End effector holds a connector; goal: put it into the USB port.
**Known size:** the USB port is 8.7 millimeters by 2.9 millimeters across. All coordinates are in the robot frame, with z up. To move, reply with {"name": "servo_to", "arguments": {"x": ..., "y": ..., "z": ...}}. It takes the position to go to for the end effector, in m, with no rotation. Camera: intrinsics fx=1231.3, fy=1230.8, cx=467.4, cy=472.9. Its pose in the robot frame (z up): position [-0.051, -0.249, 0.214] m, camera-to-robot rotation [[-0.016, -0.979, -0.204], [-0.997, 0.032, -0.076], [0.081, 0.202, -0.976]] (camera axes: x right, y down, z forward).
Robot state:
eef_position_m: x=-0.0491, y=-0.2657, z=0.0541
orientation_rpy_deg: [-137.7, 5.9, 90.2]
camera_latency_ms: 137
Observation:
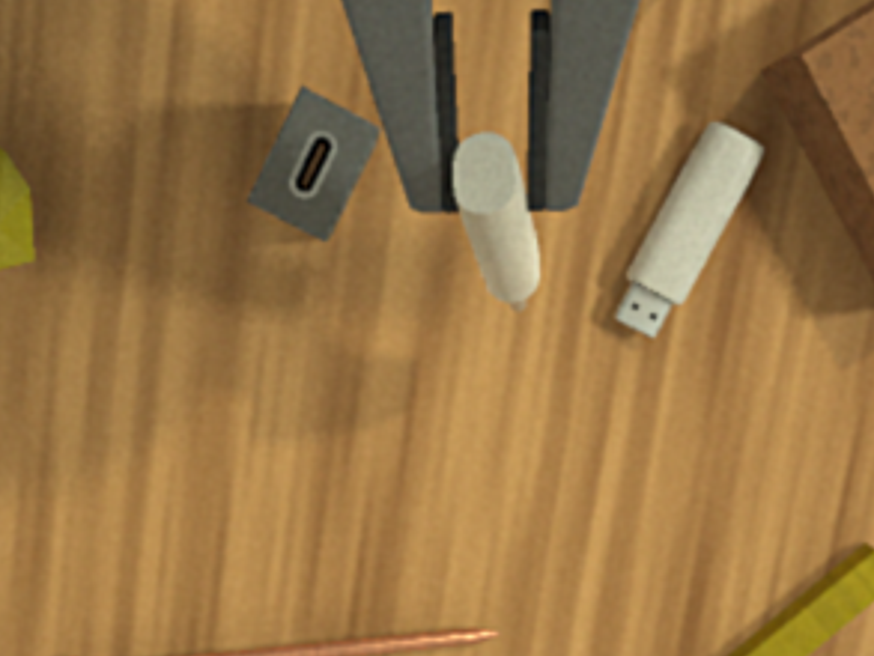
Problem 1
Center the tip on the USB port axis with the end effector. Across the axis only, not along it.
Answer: {"name": "servo_to", "arguments": {"x": -0.0313, "y": -0.2365, "z": 0.0541}}
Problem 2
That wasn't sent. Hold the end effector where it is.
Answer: {"name": "servo_to", "arguments": {"x": -0.0491, "y": -0.2657, "z": 0.0541}}
